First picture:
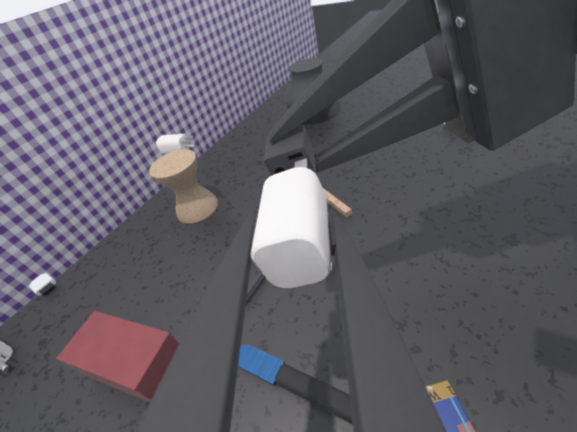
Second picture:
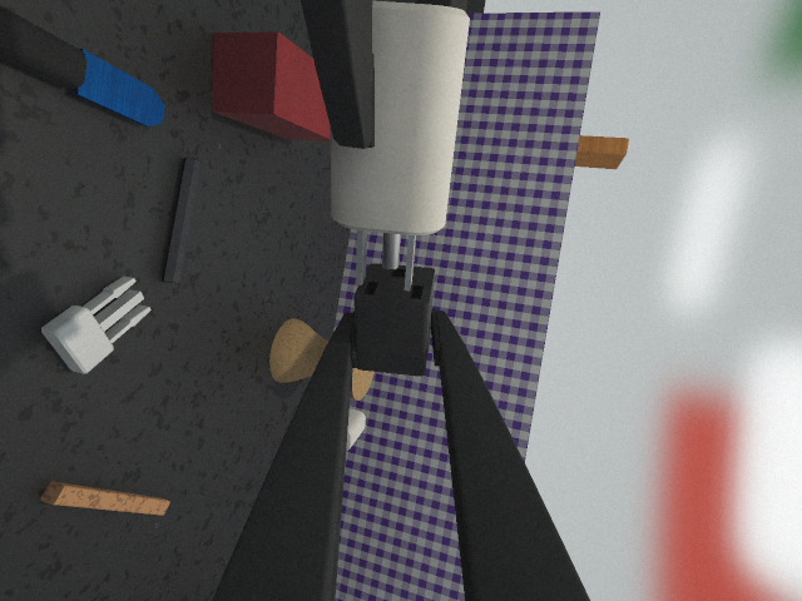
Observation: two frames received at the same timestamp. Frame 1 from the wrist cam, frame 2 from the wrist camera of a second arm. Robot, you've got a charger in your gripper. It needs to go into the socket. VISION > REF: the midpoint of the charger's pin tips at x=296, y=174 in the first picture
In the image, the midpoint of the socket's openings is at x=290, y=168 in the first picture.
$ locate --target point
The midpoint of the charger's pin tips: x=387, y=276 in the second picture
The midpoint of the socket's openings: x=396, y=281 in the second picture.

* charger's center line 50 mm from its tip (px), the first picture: x=292, y=243
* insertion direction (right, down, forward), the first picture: [0.02, -0.68, 0.73]
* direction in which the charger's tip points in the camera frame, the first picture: [0.05, -0.66, 0.75]
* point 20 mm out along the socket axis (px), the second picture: x=398, y=213
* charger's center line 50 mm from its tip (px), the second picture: x=398, y=72
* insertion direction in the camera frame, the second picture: [-0.02, 0.87, 0.49]
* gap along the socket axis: 2.8 mm
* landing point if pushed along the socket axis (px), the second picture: x=387, y=285
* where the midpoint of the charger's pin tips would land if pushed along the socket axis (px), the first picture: x=296, y=170
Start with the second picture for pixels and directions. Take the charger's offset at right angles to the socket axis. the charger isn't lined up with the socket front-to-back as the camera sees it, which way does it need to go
back, away from the camera
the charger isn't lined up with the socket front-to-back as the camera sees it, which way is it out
forward, toward the camera
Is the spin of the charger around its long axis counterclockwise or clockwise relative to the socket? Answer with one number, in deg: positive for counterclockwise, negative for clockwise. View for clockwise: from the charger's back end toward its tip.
2
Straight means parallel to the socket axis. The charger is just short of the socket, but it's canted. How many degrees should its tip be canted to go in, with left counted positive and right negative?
-3°
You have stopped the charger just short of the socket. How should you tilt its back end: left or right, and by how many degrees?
Left, 3°
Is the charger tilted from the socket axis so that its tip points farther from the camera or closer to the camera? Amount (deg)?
closer, 1°
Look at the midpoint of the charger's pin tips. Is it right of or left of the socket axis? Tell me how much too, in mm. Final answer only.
left, 2.7 mm
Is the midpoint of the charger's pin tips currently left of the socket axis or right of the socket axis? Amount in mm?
left, 2.7 mm
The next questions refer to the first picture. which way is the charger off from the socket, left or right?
right
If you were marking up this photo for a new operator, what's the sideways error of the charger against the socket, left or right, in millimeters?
Right, 3.2 mm
